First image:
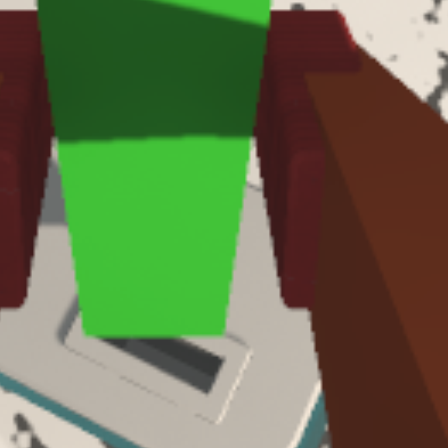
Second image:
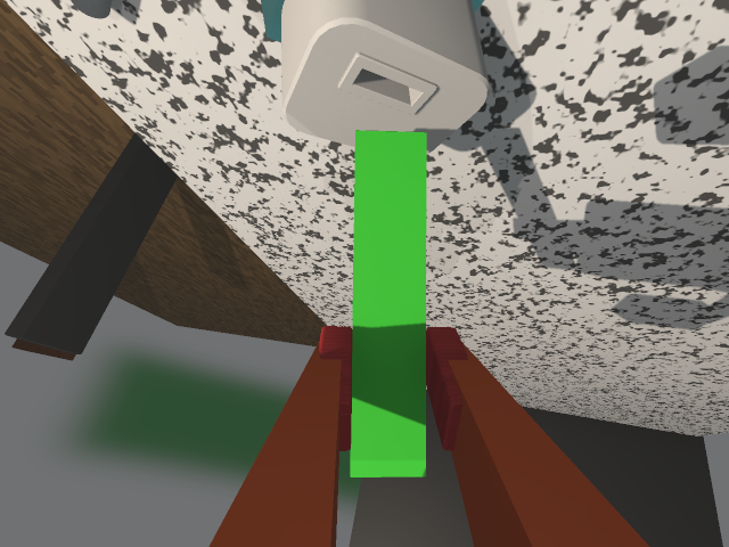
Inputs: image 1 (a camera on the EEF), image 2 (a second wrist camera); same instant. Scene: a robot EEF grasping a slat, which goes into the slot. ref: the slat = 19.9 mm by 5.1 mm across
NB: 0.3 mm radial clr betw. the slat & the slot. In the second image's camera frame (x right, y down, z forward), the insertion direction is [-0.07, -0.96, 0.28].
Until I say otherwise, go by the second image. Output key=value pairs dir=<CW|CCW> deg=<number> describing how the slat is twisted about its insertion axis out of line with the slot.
dir=CCW deg=27
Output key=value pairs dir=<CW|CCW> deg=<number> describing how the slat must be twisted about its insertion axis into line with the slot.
dir=CW deg=27
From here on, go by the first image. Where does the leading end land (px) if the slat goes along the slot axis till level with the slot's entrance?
(161,335)
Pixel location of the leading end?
(153,320)
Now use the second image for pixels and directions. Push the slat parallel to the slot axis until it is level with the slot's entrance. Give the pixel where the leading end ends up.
(385,92)
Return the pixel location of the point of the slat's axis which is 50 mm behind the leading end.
(388,310)
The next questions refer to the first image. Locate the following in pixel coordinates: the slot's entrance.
(156,346)
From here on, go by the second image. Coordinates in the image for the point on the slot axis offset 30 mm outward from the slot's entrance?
(398,179)
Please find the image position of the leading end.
(390,134)
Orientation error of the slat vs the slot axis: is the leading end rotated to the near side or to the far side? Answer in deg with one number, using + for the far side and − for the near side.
-12
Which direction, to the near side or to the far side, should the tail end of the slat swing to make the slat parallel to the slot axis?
near side
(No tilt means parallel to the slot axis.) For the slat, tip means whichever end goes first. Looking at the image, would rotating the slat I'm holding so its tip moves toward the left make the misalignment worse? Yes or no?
No
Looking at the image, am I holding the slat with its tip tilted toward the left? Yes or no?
No
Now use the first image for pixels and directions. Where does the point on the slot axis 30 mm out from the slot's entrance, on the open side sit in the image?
(138,313)
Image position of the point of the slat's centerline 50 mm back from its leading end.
(153,137)
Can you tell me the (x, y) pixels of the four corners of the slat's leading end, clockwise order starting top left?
(85,303), (222,303), (223,337), (84,337)
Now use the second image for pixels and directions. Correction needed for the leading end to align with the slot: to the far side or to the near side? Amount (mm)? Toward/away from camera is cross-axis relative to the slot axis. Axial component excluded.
near side, 1 mm
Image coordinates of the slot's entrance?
(388,88)
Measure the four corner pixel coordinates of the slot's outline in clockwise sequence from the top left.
(362,69), (422,92), (411,105), (353,84)
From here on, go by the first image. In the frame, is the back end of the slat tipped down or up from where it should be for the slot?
up
